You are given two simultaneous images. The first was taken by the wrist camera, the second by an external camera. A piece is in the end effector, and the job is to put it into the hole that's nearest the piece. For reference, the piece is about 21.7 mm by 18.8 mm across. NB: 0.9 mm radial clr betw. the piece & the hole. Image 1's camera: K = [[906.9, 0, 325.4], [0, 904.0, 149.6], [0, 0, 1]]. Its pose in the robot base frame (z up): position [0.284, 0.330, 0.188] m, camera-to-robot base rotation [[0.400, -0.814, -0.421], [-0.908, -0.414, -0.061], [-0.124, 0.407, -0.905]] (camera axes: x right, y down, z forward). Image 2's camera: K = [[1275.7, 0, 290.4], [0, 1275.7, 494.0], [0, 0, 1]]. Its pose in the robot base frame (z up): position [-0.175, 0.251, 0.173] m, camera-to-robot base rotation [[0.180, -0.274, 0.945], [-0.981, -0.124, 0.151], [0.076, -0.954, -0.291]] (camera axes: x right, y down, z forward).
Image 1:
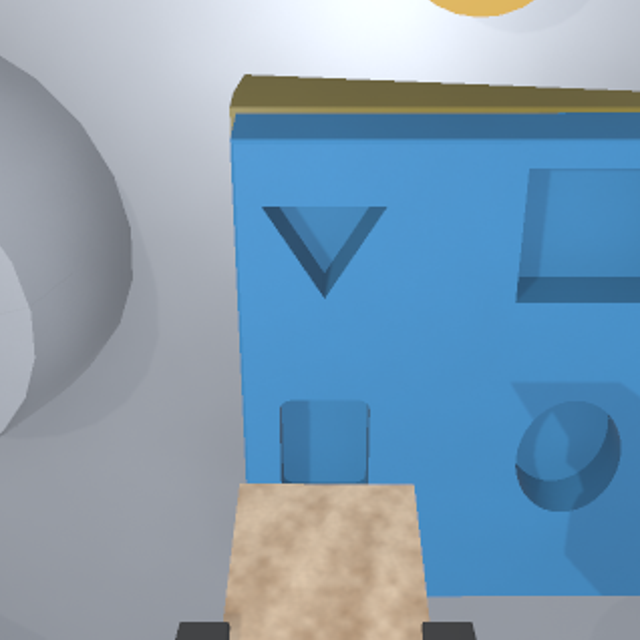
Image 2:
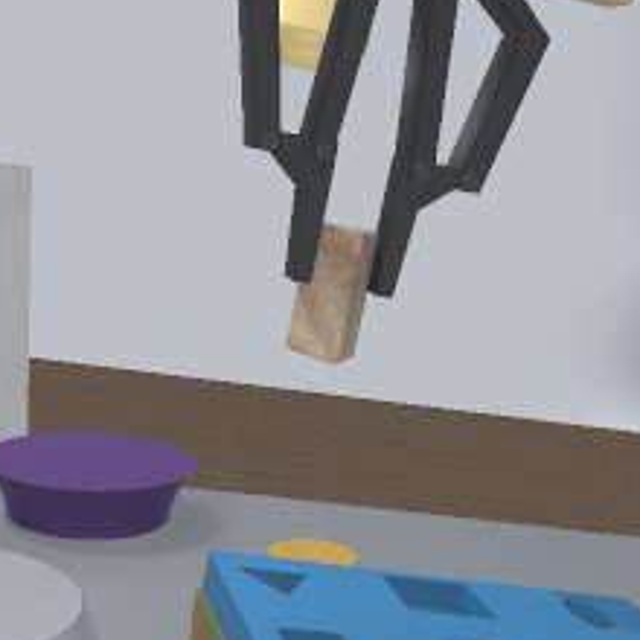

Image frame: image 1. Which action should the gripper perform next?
It's lined up and straight, so push it straight in.
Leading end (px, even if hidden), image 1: (326, 516)
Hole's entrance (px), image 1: (324, 238)
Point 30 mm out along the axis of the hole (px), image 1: (325, 326)
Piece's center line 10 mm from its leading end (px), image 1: (326, 582)
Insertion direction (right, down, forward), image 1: [0.00, -0.41, 0.91]
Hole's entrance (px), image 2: (277, 578)
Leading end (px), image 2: (324, 357)
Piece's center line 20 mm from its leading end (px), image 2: (338, 291)
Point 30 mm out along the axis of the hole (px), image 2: (296, 487)
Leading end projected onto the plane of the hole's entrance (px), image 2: (277, 578)
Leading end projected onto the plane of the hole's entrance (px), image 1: (324, 239)
